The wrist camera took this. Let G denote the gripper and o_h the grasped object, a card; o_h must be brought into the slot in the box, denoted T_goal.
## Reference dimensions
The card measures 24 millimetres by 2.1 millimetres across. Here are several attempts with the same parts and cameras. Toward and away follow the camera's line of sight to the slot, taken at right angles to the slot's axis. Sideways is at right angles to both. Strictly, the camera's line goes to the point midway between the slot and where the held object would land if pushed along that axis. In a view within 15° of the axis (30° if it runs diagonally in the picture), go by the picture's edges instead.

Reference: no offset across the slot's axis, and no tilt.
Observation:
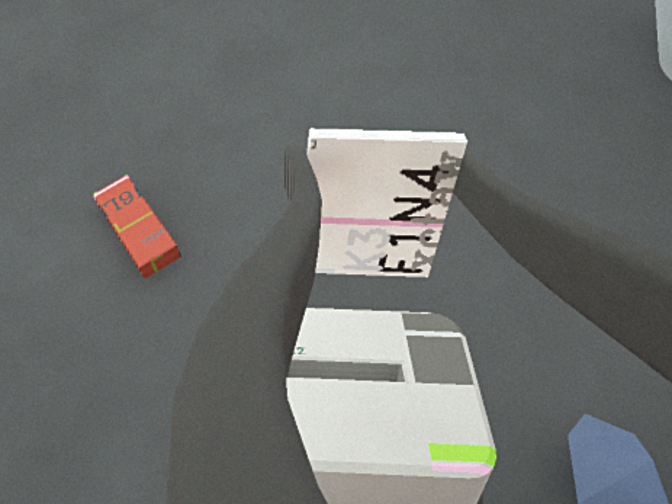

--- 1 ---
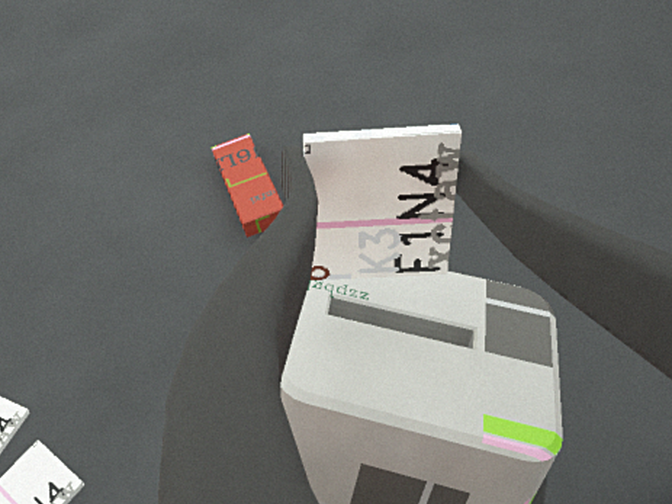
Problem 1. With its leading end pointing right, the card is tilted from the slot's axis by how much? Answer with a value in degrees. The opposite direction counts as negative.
7
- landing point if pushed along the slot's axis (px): x=367, y=312
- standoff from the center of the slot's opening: 11 mm

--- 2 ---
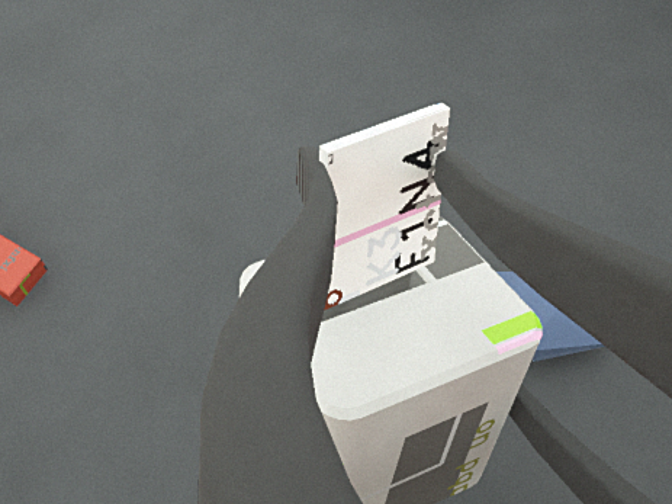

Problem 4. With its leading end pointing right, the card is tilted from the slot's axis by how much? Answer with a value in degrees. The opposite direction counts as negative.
7

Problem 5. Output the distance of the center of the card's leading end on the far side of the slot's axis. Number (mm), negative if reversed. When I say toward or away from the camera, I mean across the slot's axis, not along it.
-6
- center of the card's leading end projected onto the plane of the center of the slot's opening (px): x=368, y=321
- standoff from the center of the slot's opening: 11 mm

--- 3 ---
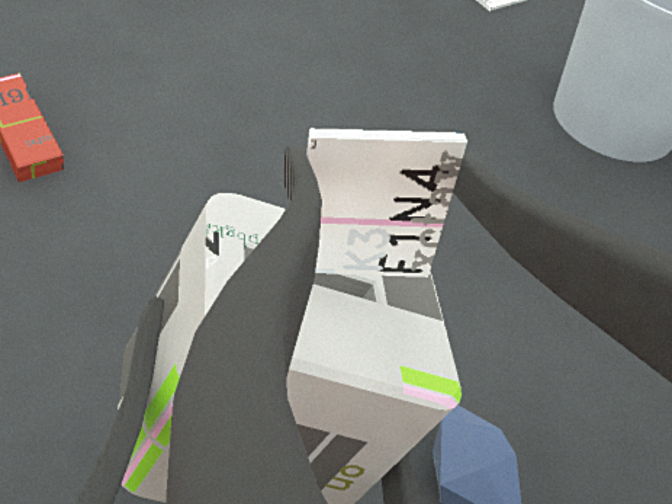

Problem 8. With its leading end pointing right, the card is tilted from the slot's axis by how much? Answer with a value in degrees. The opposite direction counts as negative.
17
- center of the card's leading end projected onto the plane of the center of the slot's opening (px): x=347, y=285
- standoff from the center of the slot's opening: 4 mm

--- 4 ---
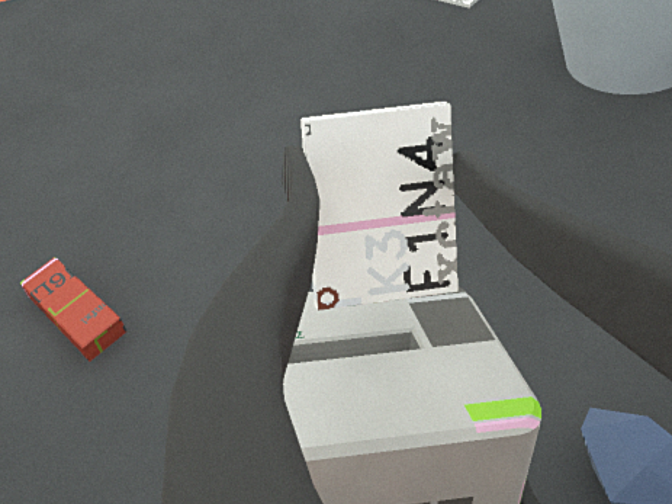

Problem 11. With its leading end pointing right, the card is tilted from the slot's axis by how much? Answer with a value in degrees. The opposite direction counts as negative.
9
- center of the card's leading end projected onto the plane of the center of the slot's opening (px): x=380, y=351
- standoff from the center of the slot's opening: 12 mm

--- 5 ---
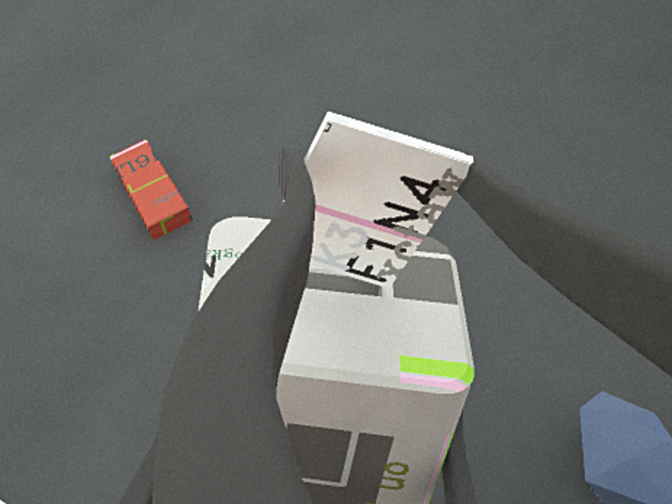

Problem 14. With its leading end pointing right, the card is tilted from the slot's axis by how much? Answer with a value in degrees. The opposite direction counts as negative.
-15

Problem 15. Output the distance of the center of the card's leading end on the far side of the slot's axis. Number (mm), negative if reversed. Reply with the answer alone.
-3
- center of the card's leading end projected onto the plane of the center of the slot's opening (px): x=321, y=291
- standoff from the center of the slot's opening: 7 mm

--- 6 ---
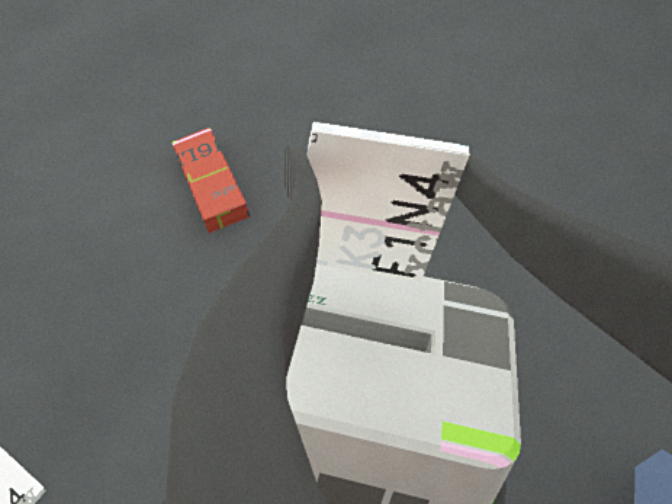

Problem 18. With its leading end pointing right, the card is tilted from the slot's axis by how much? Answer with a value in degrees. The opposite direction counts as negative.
-2

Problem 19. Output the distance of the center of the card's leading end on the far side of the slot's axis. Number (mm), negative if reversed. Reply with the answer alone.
6
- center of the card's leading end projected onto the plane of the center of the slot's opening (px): x=345, y=296
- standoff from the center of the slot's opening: 9 mm

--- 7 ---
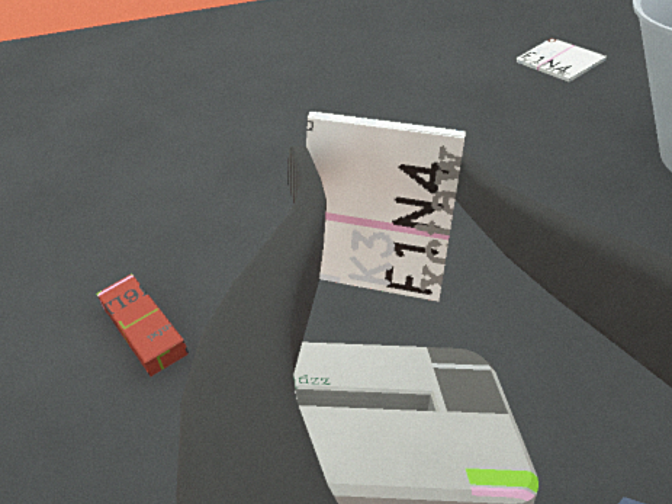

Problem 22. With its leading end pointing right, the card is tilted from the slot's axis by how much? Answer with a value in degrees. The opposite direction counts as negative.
2

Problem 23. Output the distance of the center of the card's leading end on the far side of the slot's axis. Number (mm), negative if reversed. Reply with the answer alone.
-3
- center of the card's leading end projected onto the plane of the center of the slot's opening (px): x=349, y=404
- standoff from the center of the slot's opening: 29 mm
